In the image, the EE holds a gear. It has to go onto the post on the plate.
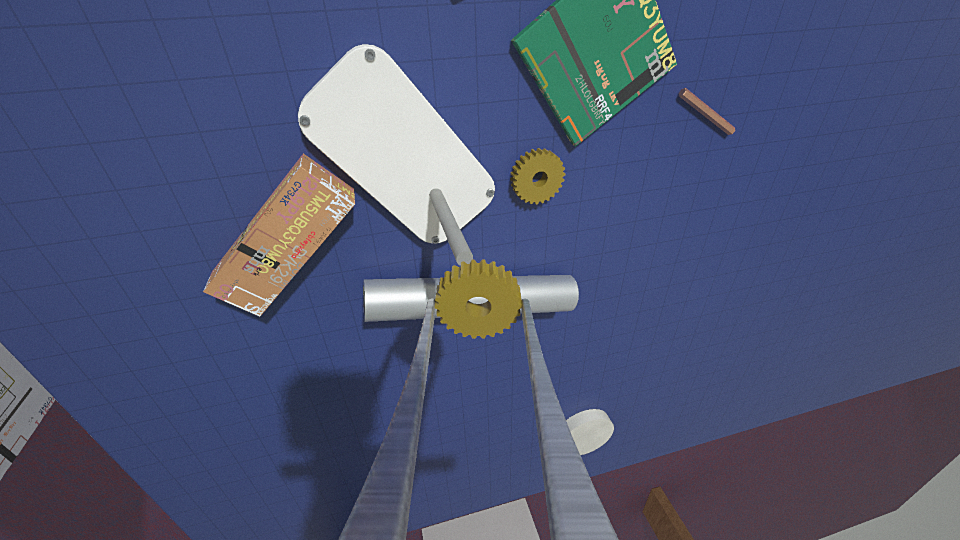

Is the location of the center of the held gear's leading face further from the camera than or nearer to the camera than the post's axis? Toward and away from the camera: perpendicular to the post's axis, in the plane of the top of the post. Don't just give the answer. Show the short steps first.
Leading end at (478, 294), post at (464, 258)
Gap along the axis ≈ 21.4 mm
Pushed straight on, it lands at (464, 261)
Its miss has a component of 2.4 px further from the camera
Scale that way ≈ 2.1 px/mm
Offset = 2.4 / 2.1 = 1.1 mm
Final answer: further
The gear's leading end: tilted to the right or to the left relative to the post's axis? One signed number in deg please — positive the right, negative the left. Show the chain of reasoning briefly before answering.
Leading end at (478, 294)
10 mm back along its center line: (478, 313)
If it were straight, that would be at (486, 312)
The difference has a component of 7.6 px to the left
At about 3.03 px/mm, that's 7.6 / 3.03 = 2.5 mm
Its back end leans asin(2.5 / 10) = 14° that way, so its leading end points to the right
Final answer: 14
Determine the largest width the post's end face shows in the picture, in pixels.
17
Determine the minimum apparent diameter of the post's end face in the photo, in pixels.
14
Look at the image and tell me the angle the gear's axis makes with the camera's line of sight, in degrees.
38
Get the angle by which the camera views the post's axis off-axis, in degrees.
35
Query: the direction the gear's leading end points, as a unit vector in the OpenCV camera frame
[0.00, -0.58, 0.81]
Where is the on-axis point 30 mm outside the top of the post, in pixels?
(486, 306)
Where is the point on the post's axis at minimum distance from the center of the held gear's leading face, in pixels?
(479, 291)
